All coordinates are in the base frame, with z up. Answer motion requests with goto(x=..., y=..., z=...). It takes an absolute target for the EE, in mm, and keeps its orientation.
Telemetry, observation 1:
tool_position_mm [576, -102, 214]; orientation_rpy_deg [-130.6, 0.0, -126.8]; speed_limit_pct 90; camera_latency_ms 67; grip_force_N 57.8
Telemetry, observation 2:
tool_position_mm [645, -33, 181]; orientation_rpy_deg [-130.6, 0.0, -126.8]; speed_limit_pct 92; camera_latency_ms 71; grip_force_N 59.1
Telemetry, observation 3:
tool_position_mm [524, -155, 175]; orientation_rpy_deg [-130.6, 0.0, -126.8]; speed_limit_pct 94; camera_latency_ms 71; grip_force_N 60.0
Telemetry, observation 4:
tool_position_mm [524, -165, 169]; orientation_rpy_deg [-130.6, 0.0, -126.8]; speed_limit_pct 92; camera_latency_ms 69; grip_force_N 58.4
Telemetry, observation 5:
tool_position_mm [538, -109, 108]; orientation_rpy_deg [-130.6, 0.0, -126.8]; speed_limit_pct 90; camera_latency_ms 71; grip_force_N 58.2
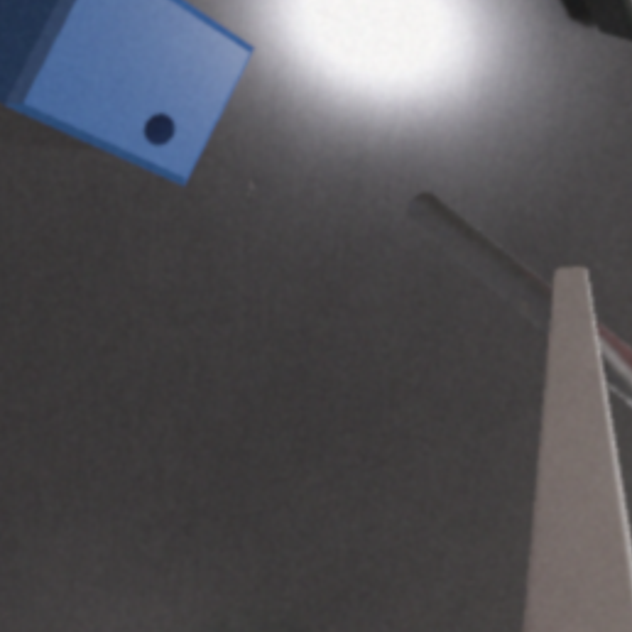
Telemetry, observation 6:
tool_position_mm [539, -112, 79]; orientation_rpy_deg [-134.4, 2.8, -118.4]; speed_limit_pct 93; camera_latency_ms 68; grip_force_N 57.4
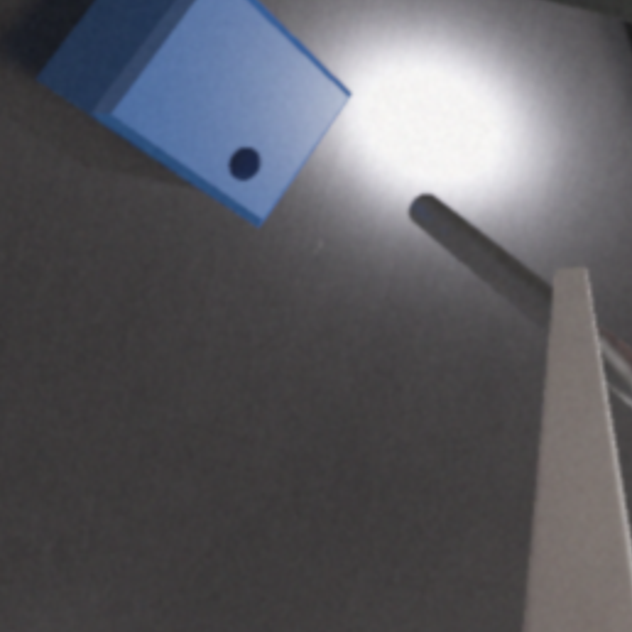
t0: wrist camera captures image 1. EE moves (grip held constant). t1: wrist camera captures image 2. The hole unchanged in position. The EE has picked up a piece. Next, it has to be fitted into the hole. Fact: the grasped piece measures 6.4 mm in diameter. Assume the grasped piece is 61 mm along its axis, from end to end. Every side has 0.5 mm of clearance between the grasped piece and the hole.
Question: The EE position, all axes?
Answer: [539, -112, 79]

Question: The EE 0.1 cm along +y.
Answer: goto(x=539, y=-111, z=79)
